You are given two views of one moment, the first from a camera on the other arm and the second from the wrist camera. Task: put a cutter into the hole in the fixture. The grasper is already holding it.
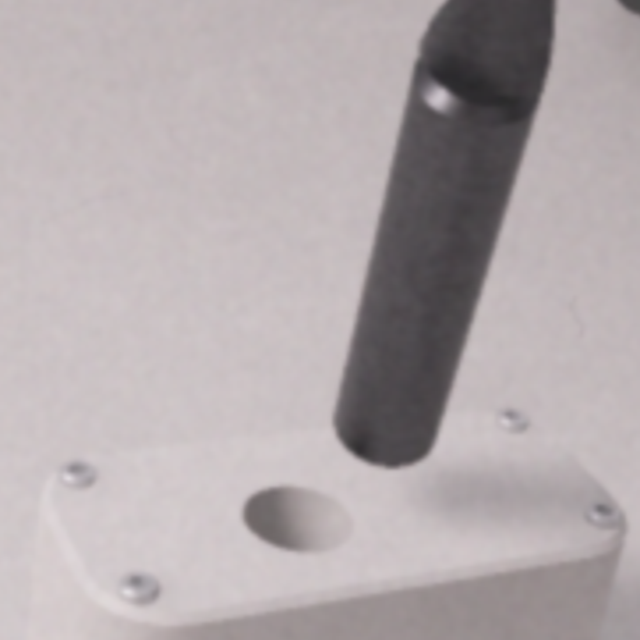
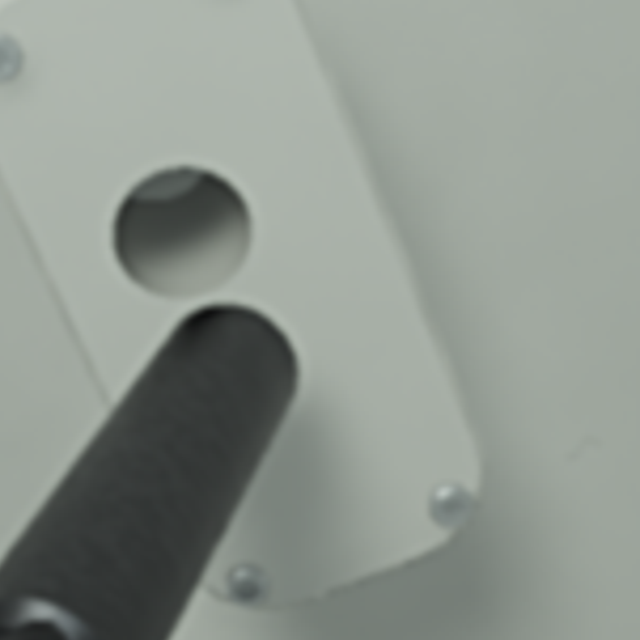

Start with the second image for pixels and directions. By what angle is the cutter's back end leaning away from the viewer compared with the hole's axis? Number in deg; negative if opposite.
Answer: -7

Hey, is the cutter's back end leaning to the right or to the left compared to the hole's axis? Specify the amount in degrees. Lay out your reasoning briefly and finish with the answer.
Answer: Leading end at x=233, y=362
30 mm back along its center line: x=143, y=507
If it were straight, that would be at x=284, y=519
The difference has a component of 130.9 px to the left
At about 13.02 px/mm, that's 130.9 / 13.02 = 10.1 mm
Its back end leans asin(10.1 / 30) = 20° that way, so its leading end points to the right
So: 20° left

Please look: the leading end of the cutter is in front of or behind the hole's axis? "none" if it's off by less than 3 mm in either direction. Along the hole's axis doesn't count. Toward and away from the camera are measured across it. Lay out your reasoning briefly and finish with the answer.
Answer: The second image: leading end at x=233, y=362, hole at x=182, y=233
The first image: leading end at x=383, y=431, hole at x=298, y=518
Let g be the gap along the axis, d the offset away from the second image's camera, and s the offset to the right in the second image
s ≈ 1.0 mm
In the second image it looks 12.9 mm out along the axis: 0.34 g + 0.94 d - 0.01 s = 12.9
In the first image it looks 11.9 mm out along the axis: 0.83 g + 0.22 d + 0.51 s = 11.9
Solving: g = 11.2 mm, d = 9.7 mm
So: behind

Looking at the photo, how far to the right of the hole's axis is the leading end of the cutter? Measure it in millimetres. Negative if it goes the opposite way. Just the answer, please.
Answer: 1.0
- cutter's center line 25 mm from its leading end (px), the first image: x=420, y=292
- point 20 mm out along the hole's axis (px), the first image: x=322, y=374
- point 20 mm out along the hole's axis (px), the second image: x=205, y=309
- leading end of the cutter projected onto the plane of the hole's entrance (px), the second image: x=219, y=317
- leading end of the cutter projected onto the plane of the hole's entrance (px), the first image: x=369, y=508
